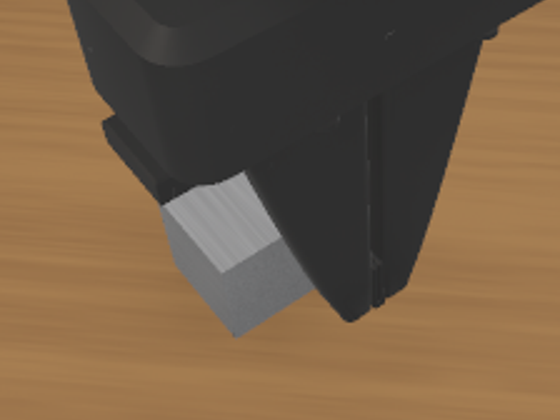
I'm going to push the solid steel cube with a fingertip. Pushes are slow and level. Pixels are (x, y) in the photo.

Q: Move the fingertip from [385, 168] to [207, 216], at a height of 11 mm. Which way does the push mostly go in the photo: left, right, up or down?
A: left

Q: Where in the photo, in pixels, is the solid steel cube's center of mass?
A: [246, 238]

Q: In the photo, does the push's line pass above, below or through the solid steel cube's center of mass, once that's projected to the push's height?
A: Above it

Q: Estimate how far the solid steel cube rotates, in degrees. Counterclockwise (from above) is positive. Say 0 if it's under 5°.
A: 58
